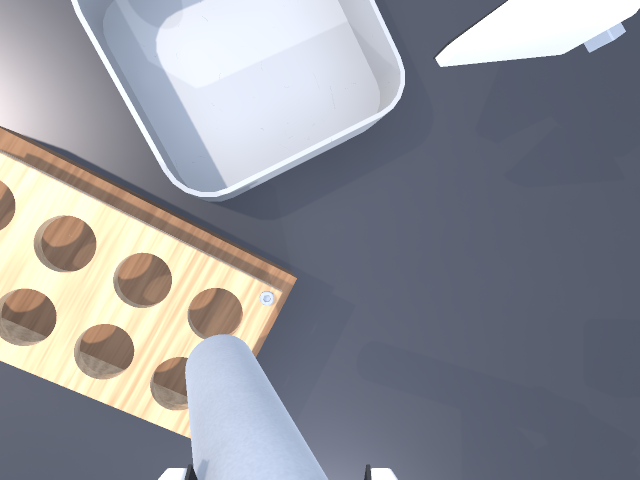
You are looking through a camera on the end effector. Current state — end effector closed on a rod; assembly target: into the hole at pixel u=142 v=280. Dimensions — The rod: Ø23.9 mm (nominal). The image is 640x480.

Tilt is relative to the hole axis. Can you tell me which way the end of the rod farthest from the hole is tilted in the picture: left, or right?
Right
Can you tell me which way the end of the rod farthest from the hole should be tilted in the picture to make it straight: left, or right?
Left
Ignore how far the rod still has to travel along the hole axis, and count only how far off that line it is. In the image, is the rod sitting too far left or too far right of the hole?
Right
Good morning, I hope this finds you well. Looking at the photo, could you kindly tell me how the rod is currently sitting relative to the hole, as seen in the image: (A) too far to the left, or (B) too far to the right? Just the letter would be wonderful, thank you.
B
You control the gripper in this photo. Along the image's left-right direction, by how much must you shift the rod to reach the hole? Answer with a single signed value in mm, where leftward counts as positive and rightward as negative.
+35.7 mm
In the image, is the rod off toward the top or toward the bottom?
Bottom
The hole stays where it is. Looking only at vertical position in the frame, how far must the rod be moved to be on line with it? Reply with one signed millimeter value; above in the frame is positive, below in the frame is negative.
+26.5 mm
